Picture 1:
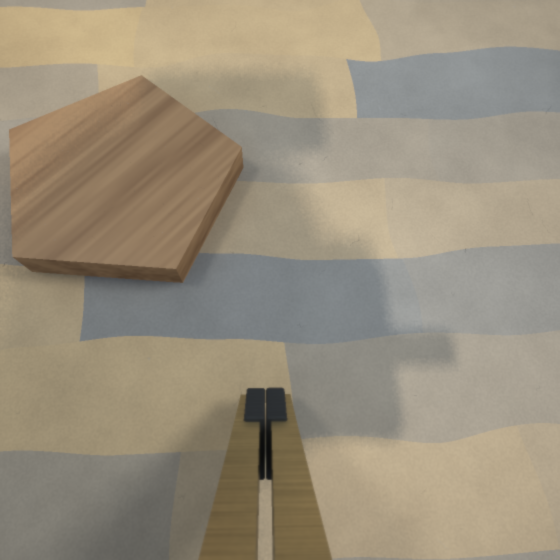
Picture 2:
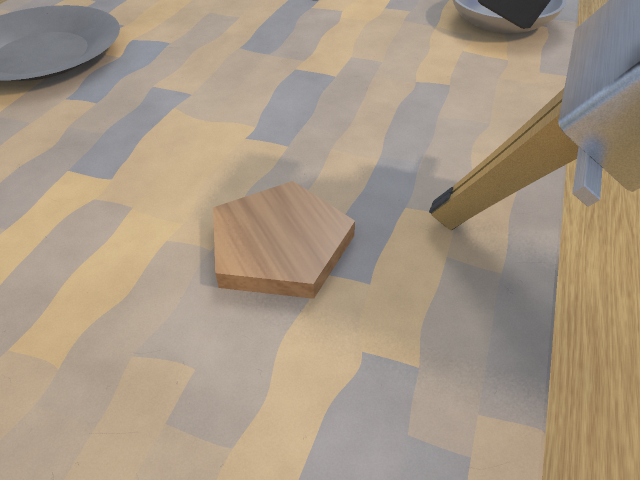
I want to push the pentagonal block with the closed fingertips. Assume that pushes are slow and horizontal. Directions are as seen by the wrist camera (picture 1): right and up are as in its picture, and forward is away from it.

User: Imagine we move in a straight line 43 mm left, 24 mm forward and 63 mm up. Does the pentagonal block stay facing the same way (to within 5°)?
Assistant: Yes

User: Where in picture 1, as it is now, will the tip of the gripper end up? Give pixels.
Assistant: (146, 214)

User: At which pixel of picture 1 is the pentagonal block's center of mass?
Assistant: (123, 179)
